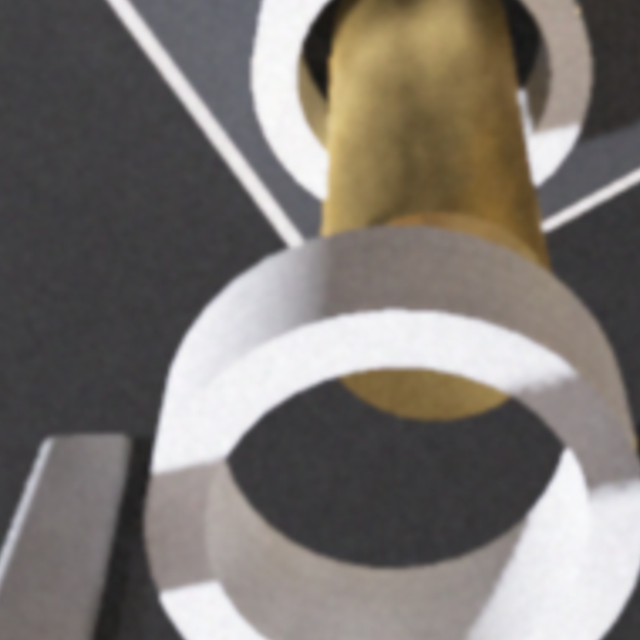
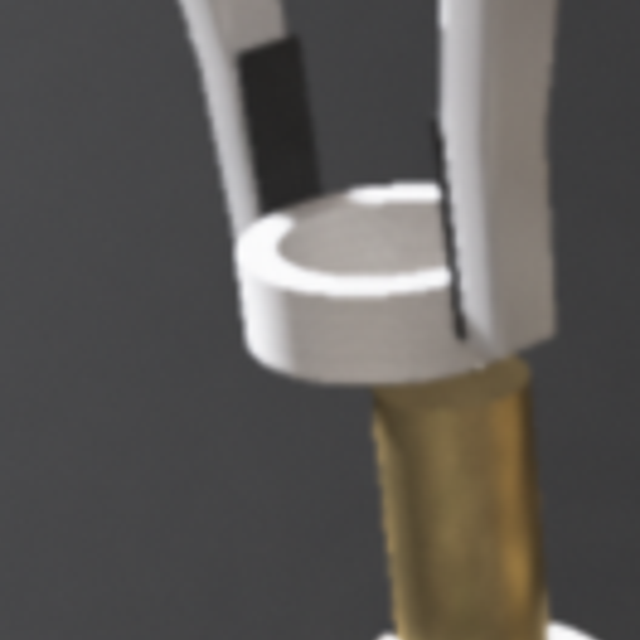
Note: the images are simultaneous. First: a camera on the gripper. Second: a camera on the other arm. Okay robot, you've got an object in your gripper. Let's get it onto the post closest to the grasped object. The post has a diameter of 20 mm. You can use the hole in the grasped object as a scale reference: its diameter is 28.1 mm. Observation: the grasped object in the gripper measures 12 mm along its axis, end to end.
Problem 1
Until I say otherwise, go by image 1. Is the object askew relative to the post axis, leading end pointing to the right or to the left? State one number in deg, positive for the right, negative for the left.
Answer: 0
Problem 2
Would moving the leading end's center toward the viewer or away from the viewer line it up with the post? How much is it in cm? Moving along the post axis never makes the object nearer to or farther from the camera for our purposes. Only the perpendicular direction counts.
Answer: 0.5 cm toward
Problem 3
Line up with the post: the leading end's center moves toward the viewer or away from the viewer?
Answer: Toward
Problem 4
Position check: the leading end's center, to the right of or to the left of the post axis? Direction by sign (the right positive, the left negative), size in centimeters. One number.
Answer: -0.4
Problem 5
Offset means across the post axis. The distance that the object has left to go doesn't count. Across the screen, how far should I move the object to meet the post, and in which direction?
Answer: 4 mm to the right
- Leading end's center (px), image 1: (395,425)
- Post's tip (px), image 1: (437,318)
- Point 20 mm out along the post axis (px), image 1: (446,479)
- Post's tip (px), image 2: (450,378)
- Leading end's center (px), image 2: (398,326)
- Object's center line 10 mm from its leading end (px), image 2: (390,250)
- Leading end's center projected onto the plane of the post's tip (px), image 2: (403,381)
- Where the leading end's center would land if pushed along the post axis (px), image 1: (394,367)
